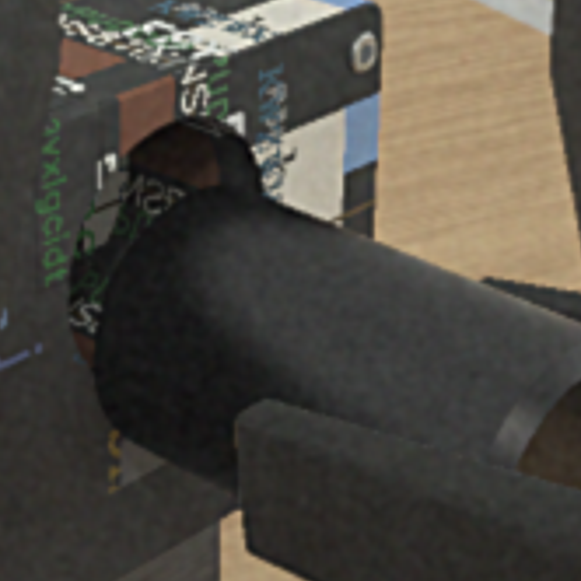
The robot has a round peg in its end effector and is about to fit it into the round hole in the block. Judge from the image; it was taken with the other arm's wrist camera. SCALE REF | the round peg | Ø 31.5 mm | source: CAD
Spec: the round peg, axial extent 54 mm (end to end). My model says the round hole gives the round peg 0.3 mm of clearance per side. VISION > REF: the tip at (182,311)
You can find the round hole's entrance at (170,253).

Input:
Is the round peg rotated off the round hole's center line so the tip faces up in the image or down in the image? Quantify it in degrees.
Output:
1° up
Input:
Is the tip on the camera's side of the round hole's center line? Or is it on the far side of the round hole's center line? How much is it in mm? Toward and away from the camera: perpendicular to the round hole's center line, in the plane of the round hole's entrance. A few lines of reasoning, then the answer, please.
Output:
Tip at (182,311), round hole at (170,253)
Gap along the axis ≈ 0.5 mm
Pushed straight in, it lands at (178,309)
Its miss has a component of 29.8 px away from the camera
Scale that way ≈ 5.44 px/mm
Offset = 29.8 / 5.44 = 5.5 mm
Answer: 5.5 mm to the far side
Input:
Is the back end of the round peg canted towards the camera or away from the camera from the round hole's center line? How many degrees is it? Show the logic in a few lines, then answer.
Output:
Tip at (182,311)
30 mm back along its center line: (385,406)
If it were straight, that would be at (390,404)
The difference has a component of 3.4 px towards the camera
At about 5.09 px/mm, that's 3.4 / 5.09 = 0.7 mm
Its back end leans asin(0.7 / 30) = 1° that way, so its tip points away from the camera
Answer: 1° towards
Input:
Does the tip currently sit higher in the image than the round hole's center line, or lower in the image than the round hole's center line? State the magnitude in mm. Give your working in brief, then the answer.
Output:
Tip at (182,311), round hole at (170,253)
Gap along the axis ≈ 0.5 mm
Pushed straight in, it lands at (178,309)
Its miss has a component of 48.5 px down in the image
Scale that way ≈ 8.86 px/mm
Offset = 48.5 / 8.86 = 5.5 mm
Answer: 5.5 mm lower
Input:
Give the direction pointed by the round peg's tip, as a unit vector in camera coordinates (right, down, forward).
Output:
[-0.68, -0.27, 0.69]
